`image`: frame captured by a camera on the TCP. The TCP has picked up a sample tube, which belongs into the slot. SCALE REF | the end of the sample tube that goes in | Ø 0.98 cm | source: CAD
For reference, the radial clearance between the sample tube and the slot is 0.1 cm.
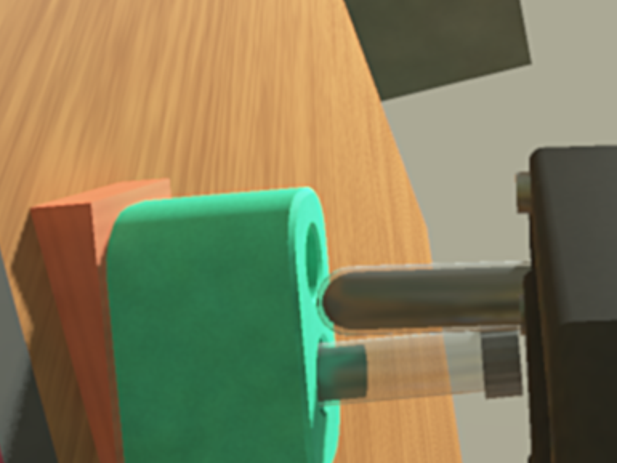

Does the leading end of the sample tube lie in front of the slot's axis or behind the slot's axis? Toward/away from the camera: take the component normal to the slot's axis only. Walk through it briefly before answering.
Tip at (317,301), slot at (314,262)
Gap along the axis ≈ 2.8 mm
Pushed straight in, it lands at (297,303)
Its miss has a component of 18.1 px toward the viewer
Scale that way ≈ 1.45 px/mm
Offset = 18.1 / 1.45 = 12.5 mm
So: in front
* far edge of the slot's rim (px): (321,262)
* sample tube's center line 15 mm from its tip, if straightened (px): (420,292)
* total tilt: 3°
